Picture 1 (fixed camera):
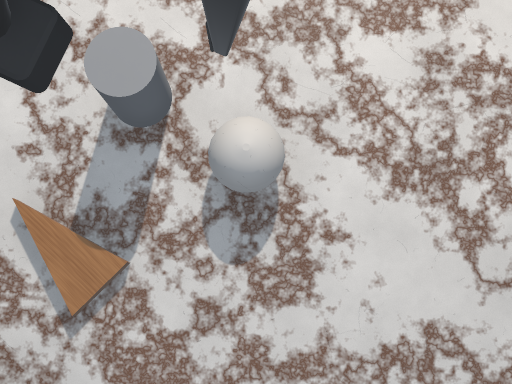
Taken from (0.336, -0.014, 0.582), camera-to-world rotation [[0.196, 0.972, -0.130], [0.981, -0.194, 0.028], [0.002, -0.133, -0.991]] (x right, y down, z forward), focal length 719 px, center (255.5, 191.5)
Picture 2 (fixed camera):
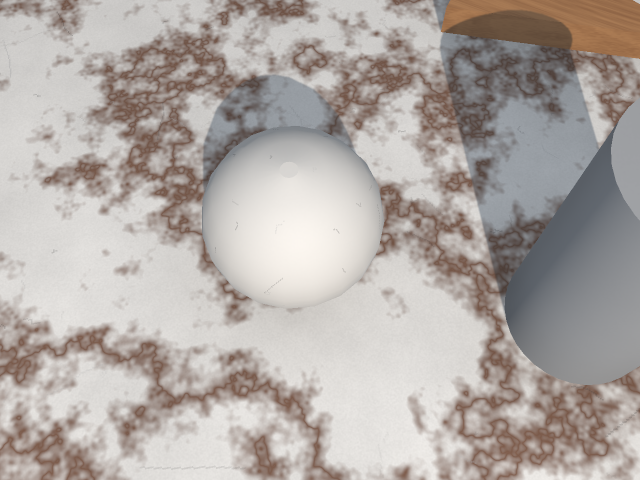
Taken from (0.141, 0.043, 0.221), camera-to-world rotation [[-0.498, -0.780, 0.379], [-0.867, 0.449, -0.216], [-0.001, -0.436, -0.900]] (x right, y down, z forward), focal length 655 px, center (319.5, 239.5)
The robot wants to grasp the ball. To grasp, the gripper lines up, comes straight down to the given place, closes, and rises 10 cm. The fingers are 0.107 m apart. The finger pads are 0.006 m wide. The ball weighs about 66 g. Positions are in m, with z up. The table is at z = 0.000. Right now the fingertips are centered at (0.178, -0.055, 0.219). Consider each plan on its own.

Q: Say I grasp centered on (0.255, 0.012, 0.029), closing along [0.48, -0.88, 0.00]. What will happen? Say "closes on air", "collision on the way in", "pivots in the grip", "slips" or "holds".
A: slips

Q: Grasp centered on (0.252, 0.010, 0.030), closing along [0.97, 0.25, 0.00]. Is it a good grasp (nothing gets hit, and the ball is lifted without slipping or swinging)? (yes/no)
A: yes

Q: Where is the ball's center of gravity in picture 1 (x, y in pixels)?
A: (246, 154)

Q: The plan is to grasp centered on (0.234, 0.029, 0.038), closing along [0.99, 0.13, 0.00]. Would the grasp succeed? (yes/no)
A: no

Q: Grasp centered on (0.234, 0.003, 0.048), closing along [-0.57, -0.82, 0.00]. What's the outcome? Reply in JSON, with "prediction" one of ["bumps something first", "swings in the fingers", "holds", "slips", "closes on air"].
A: {"prediction": "slips"}

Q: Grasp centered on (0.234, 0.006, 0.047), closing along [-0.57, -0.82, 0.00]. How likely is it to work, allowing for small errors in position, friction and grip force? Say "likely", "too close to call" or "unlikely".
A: too close to call
